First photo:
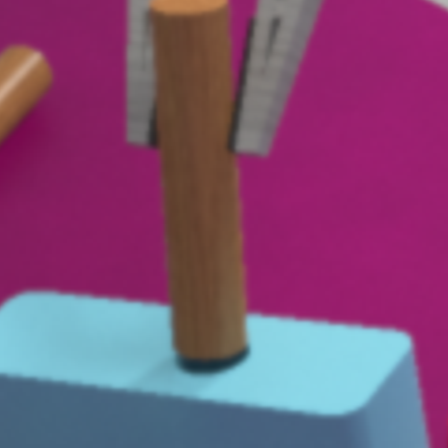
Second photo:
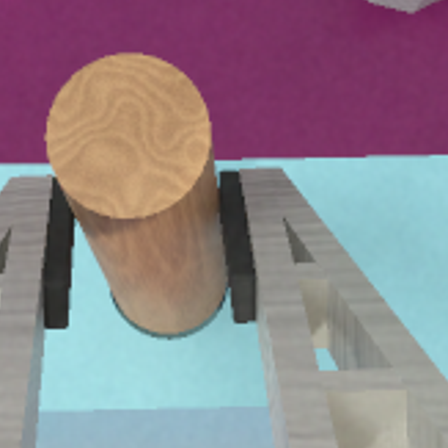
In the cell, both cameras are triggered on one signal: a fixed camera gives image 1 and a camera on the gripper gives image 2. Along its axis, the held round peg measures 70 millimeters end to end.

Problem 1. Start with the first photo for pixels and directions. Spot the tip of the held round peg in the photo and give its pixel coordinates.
(210, 343)

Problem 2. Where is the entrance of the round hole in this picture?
(212, 355)

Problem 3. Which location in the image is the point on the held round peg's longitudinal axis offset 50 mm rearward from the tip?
(195, 101)

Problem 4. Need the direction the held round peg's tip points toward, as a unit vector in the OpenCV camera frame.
[0.05, 0.95, 0.32]

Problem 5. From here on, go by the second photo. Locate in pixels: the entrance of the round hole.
(168, 278)

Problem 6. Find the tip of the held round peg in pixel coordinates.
(168, 271)

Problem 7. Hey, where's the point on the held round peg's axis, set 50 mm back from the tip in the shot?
(142, 183)

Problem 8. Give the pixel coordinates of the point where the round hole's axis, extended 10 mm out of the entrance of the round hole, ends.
(168, 252)

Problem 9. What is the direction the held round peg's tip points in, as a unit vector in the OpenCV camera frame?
[0.07, 0.43, 0.90]

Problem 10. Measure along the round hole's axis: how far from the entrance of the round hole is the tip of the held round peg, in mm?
2.7 mm

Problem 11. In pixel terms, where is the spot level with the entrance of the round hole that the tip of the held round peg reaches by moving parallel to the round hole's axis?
(168, 277)

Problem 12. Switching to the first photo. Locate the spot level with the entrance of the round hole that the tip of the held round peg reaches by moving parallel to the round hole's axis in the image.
(212, 355)

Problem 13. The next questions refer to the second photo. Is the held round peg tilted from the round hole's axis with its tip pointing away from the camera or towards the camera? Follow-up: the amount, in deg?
away, 8°

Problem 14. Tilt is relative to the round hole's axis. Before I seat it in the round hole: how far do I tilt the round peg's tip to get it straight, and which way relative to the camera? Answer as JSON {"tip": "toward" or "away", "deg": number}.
{"tip": "toward", "deg": 8}

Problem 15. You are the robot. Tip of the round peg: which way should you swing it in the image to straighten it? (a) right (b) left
b

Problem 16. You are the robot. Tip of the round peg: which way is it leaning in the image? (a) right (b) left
a

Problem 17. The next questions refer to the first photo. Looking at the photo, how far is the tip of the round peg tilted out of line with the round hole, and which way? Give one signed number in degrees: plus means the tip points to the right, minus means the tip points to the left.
-7°

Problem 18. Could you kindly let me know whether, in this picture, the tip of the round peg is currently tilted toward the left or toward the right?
The tip is tilted toward the left.
